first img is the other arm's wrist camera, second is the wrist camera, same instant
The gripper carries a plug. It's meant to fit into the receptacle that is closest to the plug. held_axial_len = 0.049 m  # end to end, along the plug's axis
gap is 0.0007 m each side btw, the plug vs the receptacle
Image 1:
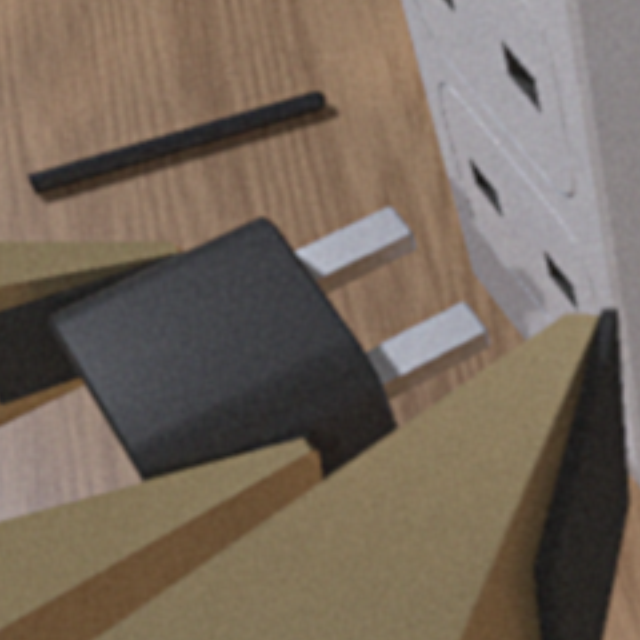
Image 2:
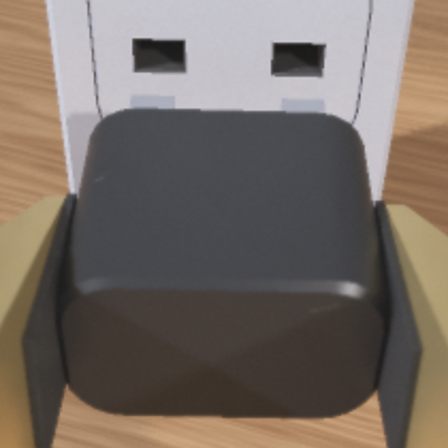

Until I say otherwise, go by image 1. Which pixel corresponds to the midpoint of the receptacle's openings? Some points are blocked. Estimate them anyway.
x=522, y=233
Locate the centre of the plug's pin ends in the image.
x=441, y=274
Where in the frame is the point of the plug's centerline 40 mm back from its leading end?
x=182, y=405
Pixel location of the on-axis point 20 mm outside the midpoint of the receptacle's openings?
x=401, y=294
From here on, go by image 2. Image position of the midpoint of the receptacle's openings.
x=228, y=58
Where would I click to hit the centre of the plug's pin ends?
x=227, y=106
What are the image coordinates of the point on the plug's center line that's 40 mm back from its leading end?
x=223, y=298
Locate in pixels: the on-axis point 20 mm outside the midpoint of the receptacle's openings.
x=227, y=132
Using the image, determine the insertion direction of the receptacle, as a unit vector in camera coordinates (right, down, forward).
[0.00, -0.70, 0.72]
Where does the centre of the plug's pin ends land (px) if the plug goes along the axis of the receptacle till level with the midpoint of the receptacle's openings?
x=228, y=58
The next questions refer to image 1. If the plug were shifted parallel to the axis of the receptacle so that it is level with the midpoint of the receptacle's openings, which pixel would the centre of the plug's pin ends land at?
x=522, y=233
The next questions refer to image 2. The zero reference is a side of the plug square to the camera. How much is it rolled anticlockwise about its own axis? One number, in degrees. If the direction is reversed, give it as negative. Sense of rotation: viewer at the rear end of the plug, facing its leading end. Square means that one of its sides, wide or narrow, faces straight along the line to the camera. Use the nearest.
0
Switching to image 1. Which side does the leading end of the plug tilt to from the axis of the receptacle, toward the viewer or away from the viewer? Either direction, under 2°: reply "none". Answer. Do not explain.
none
